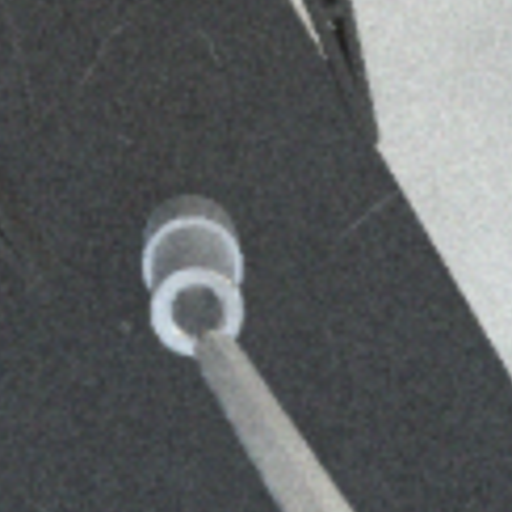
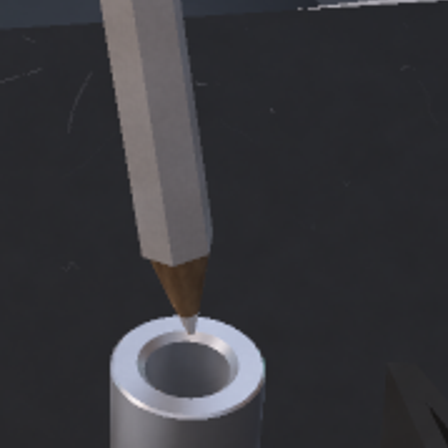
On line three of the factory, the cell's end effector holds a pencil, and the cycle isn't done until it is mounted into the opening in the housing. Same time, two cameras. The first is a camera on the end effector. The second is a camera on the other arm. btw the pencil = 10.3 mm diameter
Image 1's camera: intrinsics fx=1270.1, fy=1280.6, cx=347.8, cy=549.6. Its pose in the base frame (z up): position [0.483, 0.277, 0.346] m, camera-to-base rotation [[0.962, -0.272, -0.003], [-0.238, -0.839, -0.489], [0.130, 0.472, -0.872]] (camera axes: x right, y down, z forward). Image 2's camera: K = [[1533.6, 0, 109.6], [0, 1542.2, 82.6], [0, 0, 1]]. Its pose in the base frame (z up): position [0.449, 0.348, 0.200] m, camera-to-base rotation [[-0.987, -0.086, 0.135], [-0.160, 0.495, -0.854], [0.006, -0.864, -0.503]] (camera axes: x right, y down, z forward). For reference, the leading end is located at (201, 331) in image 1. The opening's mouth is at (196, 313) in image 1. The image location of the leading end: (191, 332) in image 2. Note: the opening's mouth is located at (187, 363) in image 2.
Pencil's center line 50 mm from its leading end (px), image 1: (252, 411)
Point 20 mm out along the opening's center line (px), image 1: (199, 342)
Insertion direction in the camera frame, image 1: [-0.13, -0.47, 0.87]
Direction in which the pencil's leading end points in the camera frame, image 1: [-0.30, -0.46, 0.84]
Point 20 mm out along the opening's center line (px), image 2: (192, 243)
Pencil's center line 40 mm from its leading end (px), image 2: (151, 71)
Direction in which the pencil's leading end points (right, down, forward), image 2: [0.15, 0.89, 0.44]
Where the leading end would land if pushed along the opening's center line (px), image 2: (190, 346)
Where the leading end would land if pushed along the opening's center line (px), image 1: (201, 327)

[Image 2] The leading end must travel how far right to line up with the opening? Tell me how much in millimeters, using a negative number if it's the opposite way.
-0.3

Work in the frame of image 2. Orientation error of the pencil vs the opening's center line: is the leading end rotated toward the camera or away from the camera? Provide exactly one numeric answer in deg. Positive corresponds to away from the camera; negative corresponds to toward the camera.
-3

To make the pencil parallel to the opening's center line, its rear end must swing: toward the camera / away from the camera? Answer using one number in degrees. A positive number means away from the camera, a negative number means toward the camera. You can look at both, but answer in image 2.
-3

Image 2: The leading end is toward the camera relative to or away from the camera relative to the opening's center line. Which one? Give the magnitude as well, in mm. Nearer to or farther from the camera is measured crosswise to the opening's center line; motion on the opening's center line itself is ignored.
Away, 3.5 mm

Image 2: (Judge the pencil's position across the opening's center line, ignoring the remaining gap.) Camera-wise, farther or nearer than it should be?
Farther
